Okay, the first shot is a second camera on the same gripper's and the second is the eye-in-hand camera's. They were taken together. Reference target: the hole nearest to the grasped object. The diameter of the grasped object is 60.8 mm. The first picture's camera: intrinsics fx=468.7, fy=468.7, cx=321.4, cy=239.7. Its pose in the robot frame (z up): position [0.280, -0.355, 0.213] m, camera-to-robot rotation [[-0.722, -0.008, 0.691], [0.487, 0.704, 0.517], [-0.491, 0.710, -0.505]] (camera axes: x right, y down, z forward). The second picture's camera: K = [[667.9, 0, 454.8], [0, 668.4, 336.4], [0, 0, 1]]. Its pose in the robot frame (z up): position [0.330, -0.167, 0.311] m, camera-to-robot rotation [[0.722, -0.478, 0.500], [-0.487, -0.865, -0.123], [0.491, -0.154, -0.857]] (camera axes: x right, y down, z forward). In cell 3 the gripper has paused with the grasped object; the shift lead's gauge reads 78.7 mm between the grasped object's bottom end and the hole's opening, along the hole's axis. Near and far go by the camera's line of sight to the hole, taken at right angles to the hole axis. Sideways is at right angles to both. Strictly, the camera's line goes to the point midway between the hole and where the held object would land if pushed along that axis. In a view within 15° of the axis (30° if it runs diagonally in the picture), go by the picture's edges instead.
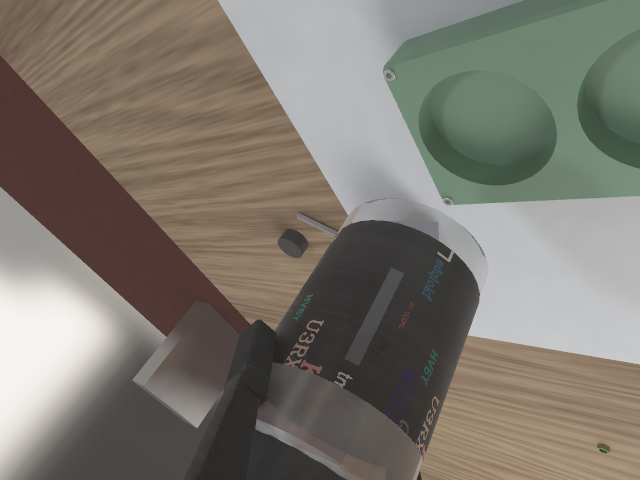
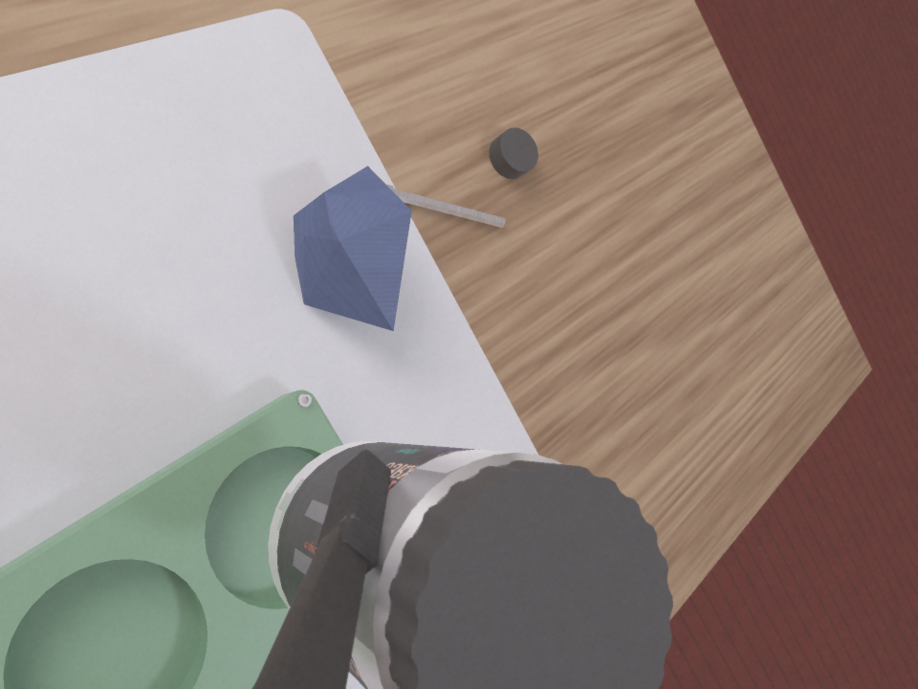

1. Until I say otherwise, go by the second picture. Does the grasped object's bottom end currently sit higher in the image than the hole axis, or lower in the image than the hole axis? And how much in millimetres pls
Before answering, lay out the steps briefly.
Leading end at (362, 536), hole at (287, 525)
Gap along the axis ≈ 78.7 mm
Pushed straight in, it lands at (293, 517)
Its miss has a component of 9.9 px toward the top of the picture
Scale that way ≈ 2.5 px/mm
Offset = 9.9 / 2.5 = 4.0 mm
Final answer: Higher, 4.0 mm
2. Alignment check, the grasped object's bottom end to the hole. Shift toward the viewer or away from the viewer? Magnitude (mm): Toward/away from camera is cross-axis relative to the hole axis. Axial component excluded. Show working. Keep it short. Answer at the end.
The second picture: leading end at (362, 536), hole at (287, 525)
The first picture: leading end at (413, 252), hole at (482, 133)
Let g be the gap along the axis, d the offset away from the second picture's camera, and s the offset downward in the second picture
s ≈ -4.0 mm
In the second picture it looks 23.6 mm out along the axis: 0.29 g + 0.96 d + 0.02 s = 23.6
In the first picture it looks 52.8 mm out along the axis: 0.64 g - 0.16 d - 0.76 s = 52.8
Solving: g = 78.0 mm, d = 1.1 mm
Final answer: Toward, 1.1 mm
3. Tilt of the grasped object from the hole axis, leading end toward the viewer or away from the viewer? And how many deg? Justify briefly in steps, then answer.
If it were straight, the grasped object would be seen about 23° from end-on
It's seen about 22° from end-on
Its rear end leans 23 - 22 = 1° toward the viewer, so its leading end points away from the viewer
Final answer: Away, 1°
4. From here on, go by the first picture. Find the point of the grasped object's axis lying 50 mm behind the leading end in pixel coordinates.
(363, 353)
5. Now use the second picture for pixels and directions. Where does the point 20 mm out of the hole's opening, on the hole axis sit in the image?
(301, 530)
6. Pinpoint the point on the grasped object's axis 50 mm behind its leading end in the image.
(427, 565)
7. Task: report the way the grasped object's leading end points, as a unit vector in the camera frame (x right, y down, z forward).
[-0.46, 0.11, 0.88]
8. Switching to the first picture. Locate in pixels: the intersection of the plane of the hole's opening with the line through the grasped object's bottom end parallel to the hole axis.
(475, 136)
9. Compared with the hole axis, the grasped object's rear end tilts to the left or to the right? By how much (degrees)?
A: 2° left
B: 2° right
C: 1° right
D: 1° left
B
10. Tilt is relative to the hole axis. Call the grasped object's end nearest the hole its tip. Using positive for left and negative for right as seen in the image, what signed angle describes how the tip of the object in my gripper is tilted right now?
2°
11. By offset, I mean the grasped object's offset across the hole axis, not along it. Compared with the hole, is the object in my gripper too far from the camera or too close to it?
It's too far from the camera.
